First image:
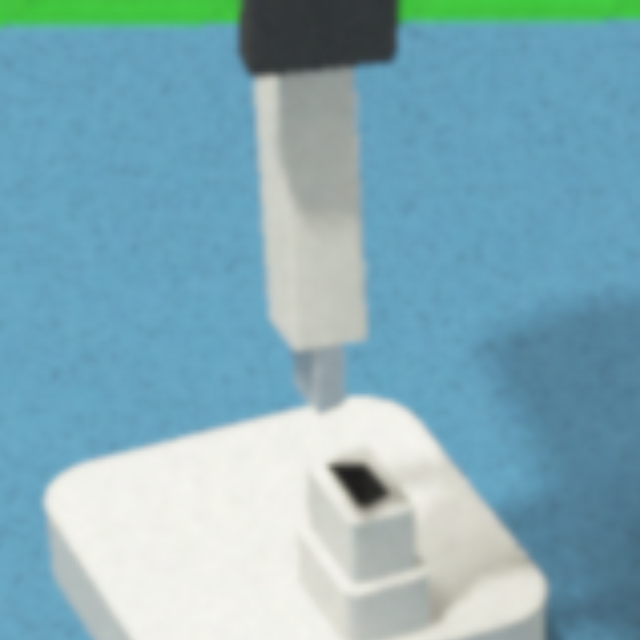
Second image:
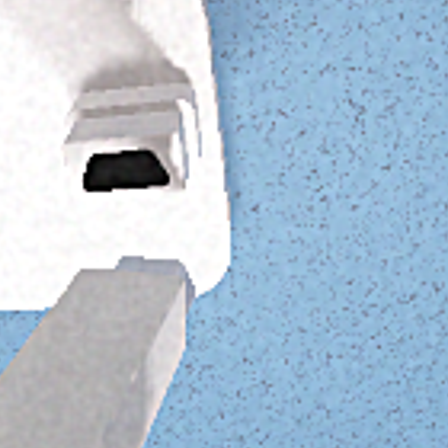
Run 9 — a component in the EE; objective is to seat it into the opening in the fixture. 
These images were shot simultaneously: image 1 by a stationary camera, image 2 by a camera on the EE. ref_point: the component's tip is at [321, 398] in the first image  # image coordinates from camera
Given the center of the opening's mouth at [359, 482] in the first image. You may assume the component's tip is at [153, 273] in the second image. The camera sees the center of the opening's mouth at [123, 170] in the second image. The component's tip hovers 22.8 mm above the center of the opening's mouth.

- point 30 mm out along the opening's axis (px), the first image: [356, 330]
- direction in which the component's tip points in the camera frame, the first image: [0.03, 0.82, 0.57]
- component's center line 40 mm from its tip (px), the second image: [70, 416]
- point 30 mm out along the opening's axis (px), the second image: [99, 244]
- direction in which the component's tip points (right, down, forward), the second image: [0.21, -0.32, 0.92]
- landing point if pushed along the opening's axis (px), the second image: [164, 214]
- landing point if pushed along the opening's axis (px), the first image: [325, 513]
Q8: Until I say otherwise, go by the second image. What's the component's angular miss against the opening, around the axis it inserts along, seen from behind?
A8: 6 degrees clockwise
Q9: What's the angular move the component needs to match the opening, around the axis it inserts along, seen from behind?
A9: 6 degrees counterclockwise
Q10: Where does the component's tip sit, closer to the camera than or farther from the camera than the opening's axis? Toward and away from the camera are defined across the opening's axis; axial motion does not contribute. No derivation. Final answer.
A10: farther
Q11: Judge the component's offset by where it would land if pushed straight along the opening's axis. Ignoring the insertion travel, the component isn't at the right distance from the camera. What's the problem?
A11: It's too far from the camera.
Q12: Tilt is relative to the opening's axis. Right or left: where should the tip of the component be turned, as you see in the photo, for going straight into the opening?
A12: left
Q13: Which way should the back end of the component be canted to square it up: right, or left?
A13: It should be canted right.
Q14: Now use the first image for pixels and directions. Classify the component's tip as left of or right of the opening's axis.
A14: left
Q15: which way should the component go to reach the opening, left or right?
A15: right
